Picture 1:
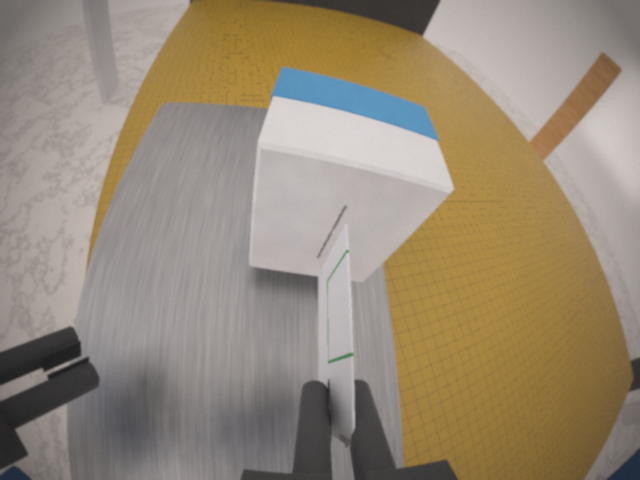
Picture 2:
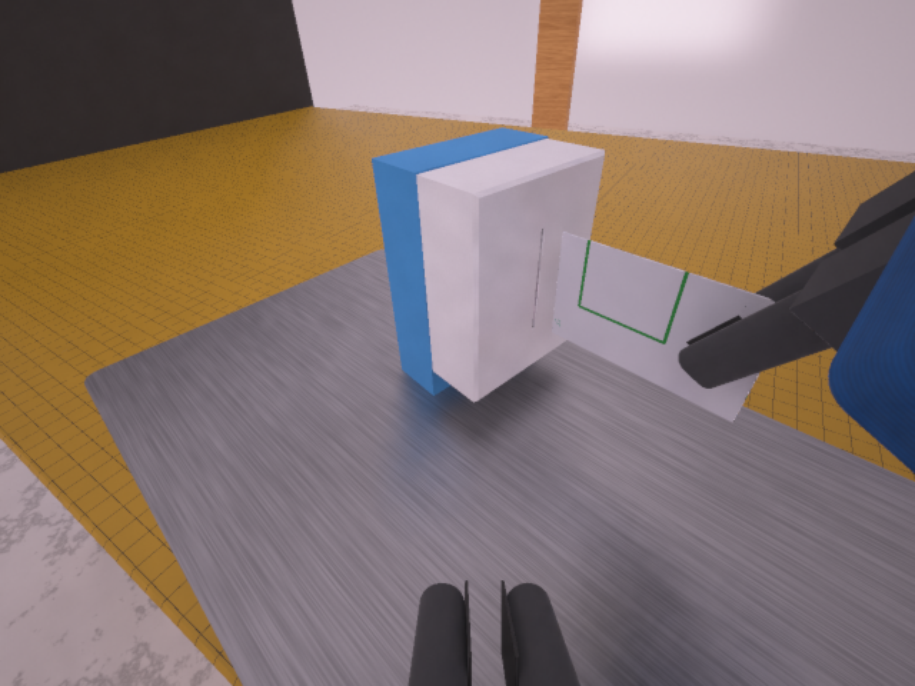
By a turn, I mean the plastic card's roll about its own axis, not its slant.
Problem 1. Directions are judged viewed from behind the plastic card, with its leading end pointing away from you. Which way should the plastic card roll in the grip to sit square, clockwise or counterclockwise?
Counterclockwise
